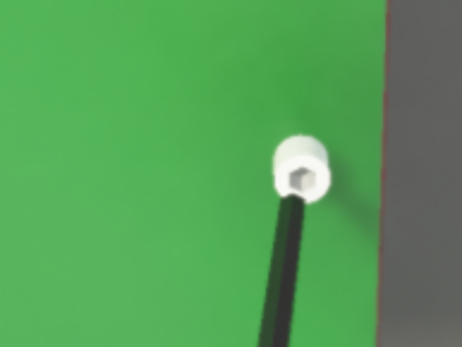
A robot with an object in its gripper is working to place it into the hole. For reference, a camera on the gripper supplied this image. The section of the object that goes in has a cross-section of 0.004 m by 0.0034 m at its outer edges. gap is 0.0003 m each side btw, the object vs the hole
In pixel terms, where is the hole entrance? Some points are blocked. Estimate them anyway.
(302, 179)
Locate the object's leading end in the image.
(293, 203)
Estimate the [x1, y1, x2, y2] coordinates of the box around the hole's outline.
[288, 166, 316, 192]
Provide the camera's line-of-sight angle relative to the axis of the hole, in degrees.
30.8°
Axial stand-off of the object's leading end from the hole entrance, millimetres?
7 mm
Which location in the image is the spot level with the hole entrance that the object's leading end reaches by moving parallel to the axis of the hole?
(291, 178)
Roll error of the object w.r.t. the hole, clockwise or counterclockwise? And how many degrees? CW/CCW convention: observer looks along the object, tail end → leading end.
clockwise, 2.1°
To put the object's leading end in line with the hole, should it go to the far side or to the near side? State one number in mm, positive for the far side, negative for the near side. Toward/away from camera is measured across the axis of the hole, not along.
0
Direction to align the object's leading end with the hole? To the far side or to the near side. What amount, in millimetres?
0 mm
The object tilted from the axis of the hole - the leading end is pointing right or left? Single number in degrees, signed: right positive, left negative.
6.1
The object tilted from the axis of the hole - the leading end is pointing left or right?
right
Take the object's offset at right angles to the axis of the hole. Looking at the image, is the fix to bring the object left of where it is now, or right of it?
The fix is to bring it right.
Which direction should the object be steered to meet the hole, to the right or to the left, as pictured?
It should be steered to the right.
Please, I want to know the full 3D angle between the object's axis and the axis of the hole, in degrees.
6.1°
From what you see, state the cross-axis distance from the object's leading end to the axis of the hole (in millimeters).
2 mm
